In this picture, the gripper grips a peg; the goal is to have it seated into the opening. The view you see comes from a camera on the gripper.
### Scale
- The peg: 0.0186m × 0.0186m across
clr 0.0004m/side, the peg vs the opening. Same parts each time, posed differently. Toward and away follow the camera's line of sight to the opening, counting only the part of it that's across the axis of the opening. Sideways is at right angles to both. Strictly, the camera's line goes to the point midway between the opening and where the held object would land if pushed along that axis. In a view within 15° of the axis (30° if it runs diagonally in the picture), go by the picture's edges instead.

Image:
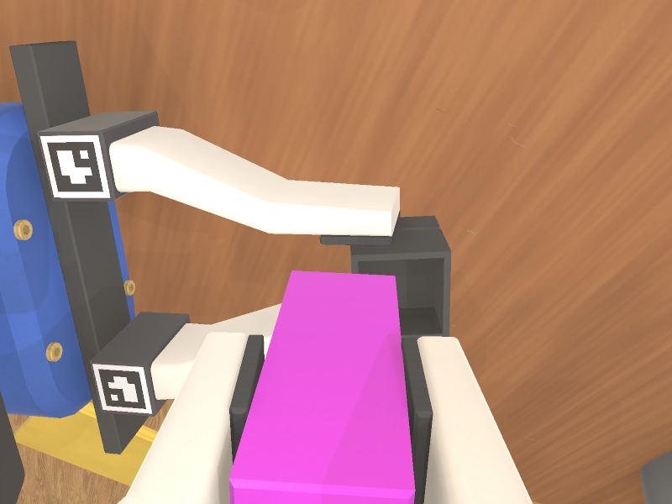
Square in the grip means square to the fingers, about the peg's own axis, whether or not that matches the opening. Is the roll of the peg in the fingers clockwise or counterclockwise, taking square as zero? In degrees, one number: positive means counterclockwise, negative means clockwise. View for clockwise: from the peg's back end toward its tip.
-1
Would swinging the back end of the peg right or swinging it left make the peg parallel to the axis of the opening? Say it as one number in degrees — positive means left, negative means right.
-3
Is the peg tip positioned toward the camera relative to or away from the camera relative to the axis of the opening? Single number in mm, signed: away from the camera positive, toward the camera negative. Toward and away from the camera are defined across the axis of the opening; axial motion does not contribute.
-11
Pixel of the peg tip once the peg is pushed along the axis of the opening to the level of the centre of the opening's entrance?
(341, 262)

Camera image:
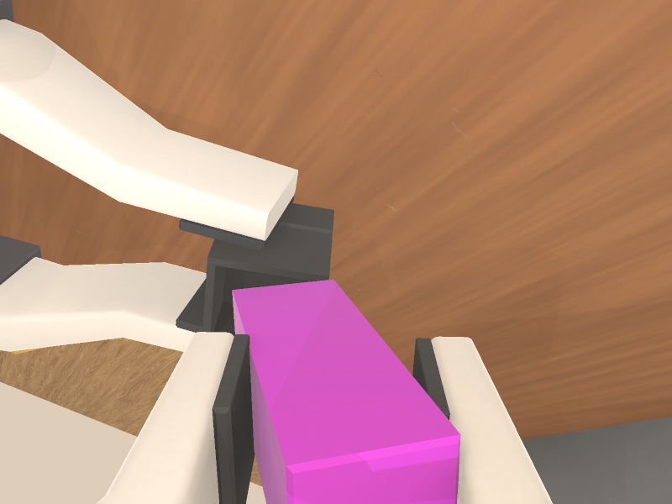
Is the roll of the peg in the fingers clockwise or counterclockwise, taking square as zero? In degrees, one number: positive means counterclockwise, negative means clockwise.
2
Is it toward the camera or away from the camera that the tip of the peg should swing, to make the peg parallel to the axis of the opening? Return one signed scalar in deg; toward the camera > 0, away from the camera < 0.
20
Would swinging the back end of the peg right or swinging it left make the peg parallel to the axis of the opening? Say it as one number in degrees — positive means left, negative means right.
13
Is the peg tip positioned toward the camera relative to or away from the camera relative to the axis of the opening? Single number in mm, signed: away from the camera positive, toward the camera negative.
-1
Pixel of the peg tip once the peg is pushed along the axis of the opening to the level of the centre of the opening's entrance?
(288, 313)

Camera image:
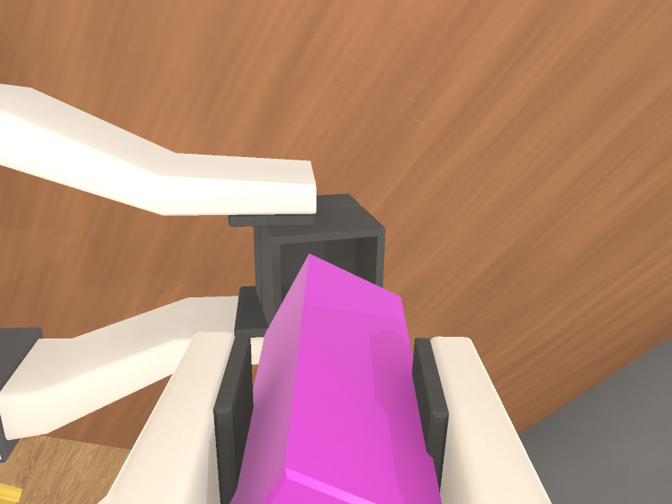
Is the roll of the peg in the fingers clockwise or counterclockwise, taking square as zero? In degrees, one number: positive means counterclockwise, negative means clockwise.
-26
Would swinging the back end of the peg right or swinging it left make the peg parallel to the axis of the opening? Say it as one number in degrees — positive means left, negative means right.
-15
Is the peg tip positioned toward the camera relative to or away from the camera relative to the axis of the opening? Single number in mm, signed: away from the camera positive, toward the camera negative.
0
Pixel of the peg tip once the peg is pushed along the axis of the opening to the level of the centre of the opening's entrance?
(320, 294)

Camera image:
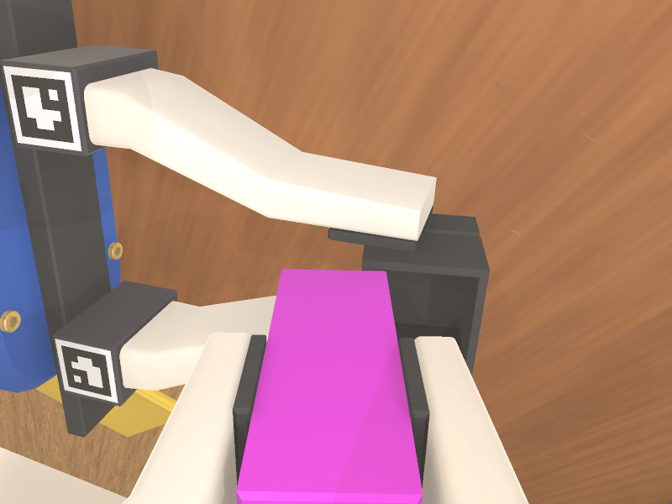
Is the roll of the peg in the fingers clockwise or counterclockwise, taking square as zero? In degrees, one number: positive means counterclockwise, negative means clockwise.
0
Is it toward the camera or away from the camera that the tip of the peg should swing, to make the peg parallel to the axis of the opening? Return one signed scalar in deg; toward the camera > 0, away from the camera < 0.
2
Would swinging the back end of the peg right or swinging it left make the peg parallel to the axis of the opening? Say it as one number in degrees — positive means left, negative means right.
6
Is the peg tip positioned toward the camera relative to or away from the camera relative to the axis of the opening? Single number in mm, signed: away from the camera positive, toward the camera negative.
0
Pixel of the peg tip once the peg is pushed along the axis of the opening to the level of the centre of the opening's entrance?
(333, 310)

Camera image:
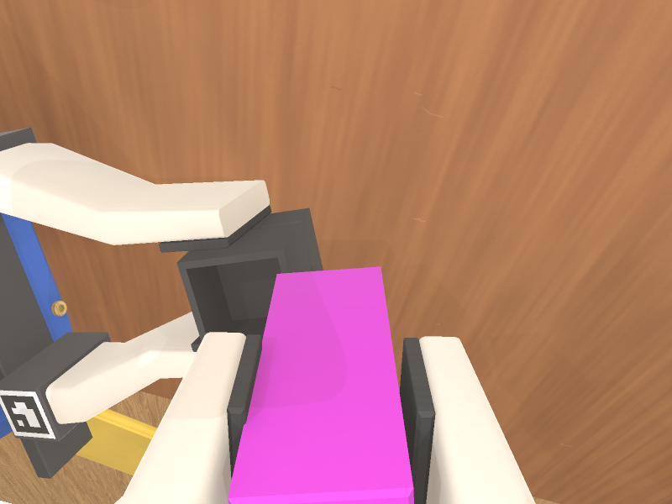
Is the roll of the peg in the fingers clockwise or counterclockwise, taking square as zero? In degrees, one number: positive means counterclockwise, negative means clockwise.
6
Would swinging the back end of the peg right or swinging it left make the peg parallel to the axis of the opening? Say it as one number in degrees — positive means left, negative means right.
8
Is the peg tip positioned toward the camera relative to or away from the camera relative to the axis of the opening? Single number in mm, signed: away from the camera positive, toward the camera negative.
-12
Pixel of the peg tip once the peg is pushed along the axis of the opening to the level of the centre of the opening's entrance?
(338, 297)

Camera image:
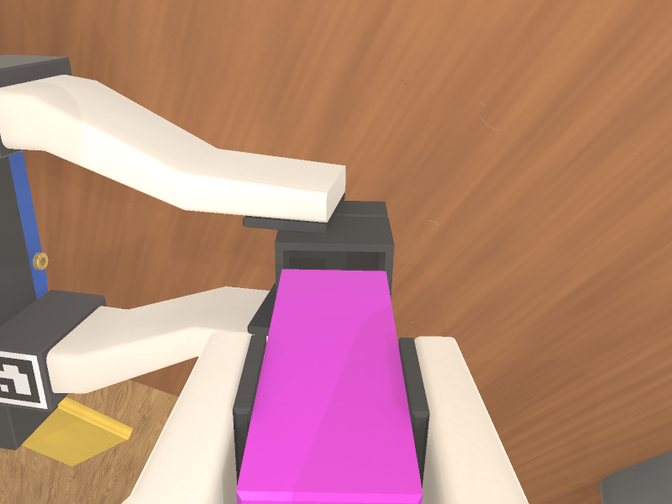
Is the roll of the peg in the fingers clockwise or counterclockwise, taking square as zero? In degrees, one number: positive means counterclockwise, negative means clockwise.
0
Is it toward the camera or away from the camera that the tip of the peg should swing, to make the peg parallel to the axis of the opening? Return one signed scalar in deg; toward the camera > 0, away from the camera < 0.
0
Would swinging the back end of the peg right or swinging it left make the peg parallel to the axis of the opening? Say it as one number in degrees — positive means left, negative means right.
0
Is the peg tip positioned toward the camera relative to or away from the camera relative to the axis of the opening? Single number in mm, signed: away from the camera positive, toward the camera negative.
0
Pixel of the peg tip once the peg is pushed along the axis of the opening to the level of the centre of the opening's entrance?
(333, 296)

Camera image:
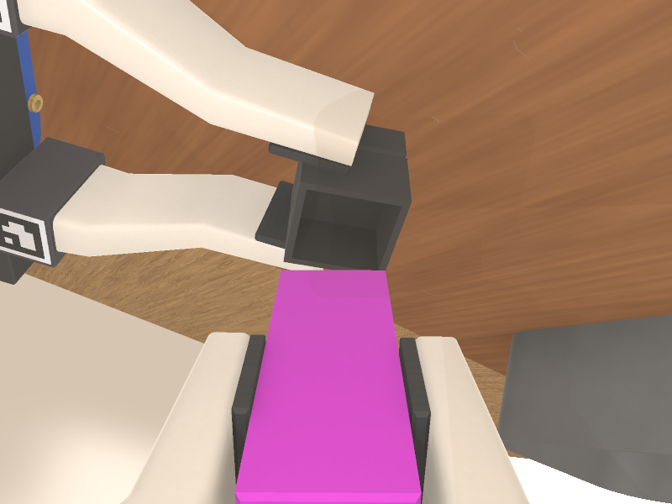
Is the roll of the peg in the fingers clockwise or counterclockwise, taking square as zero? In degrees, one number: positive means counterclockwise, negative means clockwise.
1
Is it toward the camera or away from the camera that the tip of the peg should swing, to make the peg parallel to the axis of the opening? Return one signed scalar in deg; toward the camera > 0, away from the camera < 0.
20
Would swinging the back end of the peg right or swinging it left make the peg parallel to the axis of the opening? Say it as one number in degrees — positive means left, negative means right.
1
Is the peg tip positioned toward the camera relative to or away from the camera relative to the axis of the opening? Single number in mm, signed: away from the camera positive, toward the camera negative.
1
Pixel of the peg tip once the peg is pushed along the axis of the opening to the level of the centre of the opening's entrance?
(336, 236)
